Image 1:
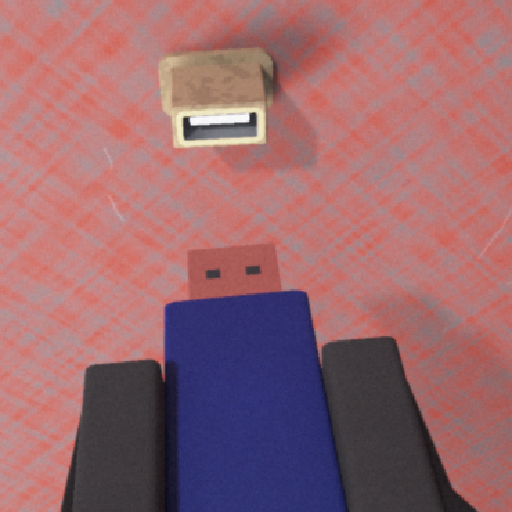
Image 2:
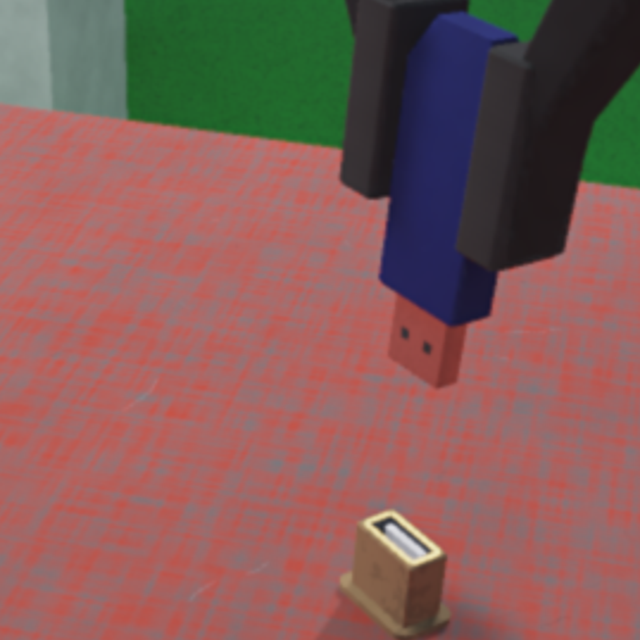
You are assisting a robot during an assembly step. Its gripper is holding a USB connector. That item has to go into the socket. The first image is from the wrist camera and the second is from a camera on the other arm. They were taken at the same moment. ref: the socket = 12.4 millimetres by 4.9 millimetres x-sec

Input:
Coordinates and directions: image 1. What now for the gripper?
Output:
Swing the USB connector's back end 3° away from the camera, pivoting on its leading end. Roll it 2° clockwise, as seen from its back end. Then push it straight in.
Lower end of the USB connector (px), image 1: (231, 258)
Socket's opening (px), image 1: (220, 126)
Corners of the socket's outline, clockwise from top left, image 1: (181, 116), (257, 111), (258, 137), (183, 141)
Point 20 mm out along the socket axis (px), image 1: (226, 201)
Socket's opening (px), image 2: (401, 537)
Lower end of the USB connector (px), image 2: (421, 370)
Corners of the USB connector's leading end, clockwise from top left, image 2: (386, 356), (408, 350), (457, 384), (436, 390)
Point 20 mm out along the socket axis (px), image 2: (413, 438)
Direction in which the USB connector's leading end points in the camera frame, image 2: [-0.09, 0.78, 0.62]
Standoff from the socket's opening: 33 mm
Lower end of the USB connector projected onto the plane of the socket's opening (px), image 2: (401, 537)
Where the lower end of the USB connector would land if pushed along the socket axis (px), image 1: (220, 126)
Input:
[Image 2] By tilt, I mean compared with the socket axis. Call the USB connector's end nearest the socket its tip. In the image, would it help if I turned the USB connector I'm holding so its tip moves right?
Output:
Yes
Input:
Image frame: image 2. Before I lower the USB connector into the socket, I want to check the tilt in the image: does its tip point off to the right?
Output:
No
